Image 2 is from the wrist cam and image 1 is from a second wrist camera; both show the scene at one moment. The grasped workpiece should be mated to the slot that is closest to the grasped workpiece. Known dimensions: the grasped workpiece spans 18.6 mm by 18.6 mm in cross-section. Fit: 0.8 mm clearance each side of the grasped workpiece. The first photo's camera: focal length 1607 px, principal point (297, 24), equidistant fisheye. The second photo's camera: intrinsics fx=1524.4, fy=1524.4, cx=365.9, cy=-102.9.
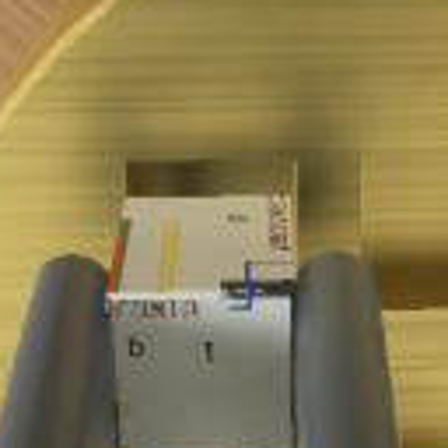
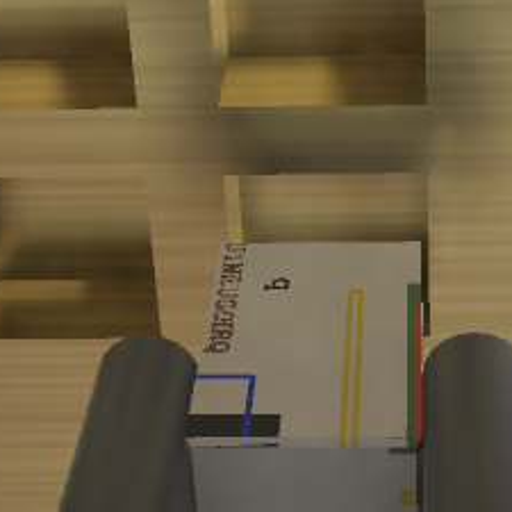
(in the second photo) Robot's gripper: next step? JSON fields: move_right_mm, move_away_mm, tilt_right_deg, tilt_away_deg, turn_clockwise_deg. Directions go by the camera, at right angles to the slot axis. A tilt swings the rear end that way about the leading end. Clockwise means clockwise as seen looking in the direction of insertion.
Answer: {"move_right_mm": 0.0, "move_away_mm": 0.0, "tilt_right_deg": 0, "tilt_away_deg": 0, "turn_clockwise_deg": 0}
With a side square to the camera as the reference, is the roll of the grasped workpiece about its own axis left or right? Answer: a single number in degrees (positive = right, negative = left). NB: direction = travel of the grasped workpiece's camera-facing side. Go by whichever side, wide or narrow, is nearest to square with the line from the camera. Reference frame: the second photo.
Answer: -6
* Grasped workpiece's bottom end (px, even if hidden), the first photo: (209, 270)
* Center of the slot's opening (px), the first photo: (212, 238)
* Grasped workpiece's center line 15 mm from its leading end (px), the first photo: (206, 329)
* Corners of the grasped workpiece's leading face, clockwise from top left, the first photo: (130, 200), (285, 198), (286, 337), (137, 339)
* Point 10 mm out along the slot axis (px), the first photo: (209, 272)
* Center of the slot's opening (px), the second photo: (329, 257)
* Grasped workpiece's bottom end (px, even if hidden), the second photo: (324, 319)
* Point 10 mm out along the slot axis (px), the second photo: (324, 322)
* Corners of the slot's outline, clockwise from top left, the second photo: (223, 175), (427, 173), (430, 336), (236, 337)
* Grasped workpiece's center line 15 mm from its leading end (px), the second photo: (315, 432)
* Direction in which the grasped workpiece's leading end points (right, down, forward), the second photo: [0.03, -0.41, 0.91]
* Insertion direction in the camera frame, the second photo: [0.02, -0.41, 0.91]
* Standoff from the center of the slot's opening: 9 mm
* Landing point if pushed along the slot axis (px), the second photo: (329, 257)
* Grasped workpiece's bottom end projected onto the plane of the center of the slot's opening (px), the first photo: (212, 237)
